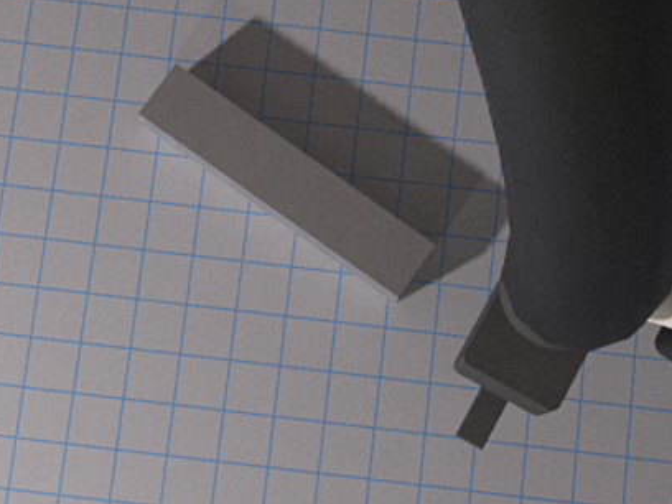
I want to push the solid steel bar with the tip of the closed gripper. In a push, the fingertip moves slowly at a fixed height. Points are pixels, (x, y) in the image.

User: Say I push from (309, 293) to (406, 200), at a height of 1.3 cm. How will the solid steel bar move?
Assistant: It slides, and turns counterclockwise by about 35° (seen from above).
